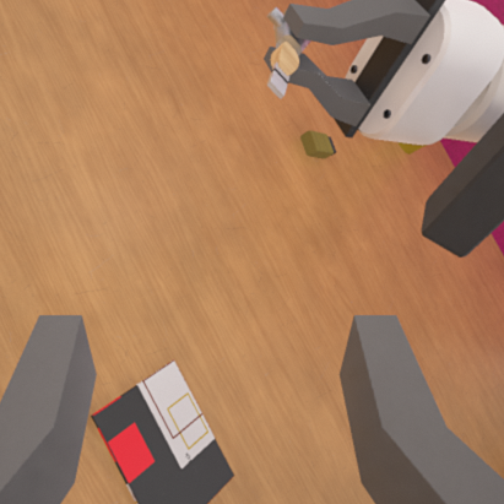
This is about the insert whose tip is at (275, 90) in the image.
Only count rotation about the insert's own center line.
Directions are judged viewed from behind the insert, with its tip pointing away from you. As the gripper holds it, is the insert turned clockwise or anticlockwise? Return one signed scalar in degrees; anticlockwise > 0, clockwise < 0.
22

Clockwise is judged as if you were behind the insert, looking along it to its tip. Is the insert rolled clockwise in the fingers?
No

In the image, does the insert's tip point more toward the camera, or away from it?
Toward
